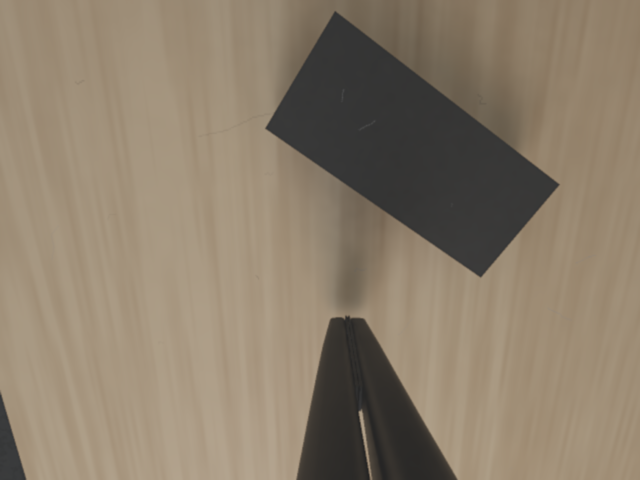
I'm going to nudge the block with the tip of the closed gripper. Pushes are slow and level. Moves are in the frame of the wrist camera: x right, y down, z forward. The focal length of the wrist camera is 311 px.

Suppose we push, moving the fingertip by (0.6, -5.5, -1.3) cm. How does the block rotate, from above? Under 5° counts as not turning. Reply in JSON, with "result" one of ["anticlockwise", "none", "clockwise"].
{"result": "clockwise"}
